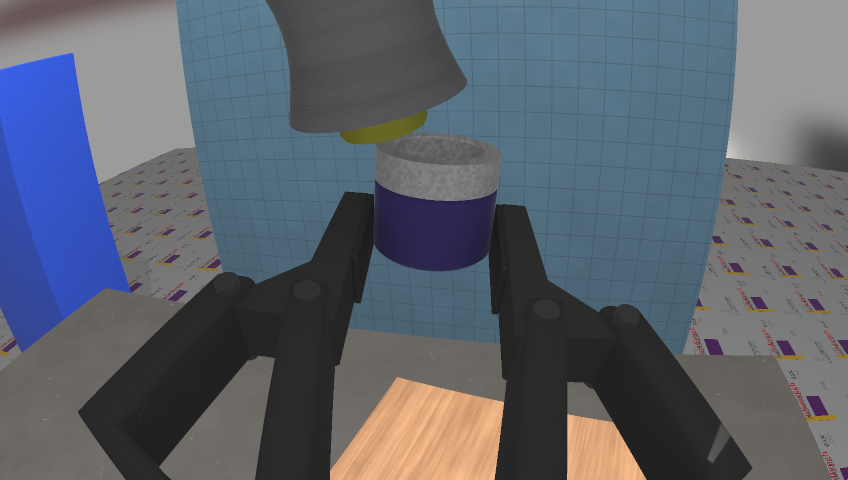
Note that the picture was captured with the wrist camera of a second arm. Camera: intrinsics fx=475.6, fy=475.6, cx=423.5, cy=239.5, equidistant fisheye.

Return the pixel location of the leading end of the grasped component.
(384, 126)
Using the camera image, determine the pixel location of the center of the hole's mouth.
(439, 147)
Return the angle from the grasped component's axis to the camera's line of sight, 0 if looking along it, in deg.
71°
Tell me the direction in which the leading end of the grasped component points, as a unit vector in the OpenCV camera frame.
[0.19, 0.82, 0.54]
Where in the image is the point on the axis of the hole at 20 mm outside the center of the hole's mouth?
(446, 56)
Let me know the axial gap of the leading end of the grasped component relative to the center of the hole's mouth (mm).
6.1 mm
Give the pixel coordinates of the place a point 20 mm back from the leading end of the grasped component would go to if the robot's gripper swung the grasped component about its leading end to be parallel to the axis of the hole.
(389, 24)
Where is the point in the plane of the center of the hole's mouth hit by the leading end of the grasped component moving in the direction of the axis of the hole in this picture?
(383, 156)
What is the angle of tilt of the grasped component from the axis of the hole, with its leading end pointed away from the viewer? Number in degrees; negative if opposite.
8
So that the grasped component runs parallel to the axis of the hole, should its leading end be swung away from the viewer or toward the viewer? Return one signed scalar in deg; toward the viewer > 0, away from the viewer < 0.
8
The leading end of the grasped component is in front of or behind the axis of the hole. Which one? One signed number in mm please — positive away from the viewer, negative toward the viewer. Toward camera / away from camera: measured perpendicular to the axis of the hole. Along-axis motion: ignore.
-10.2
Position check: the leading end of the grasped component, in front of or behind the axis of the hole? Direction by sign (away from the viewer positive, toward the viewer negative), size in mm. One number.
-10.2
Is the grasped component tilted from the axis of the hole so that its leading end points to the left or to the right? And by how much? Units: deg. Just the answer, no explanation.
right, 15°
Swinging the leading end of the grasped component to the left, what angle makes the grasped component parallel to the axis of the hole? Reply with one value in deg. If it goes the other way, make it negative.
15
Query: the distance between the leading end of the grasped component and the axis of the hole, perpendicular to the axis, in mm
15.4 mm
